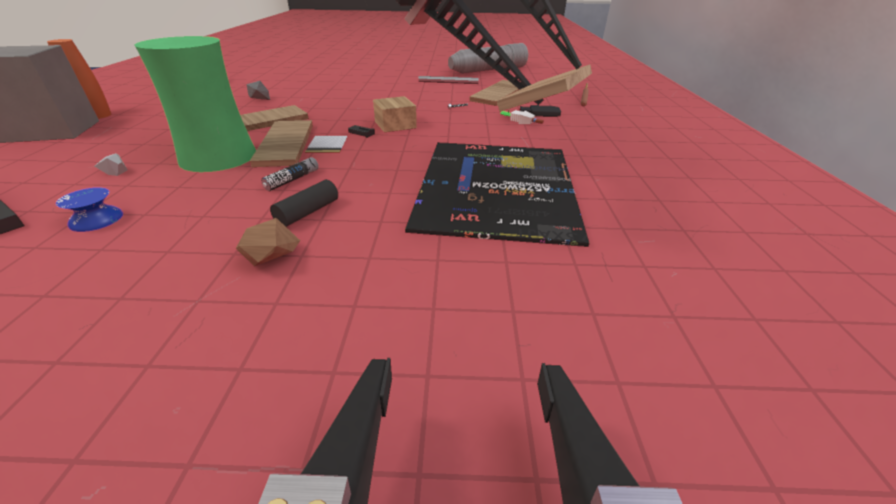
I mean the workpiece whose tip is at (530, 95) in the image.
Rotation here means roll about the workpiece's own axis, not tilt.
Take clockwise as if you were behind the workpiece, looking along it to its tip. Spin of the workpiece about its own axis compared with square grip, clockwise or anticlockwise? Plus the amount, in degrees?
26 deg anticlockwise
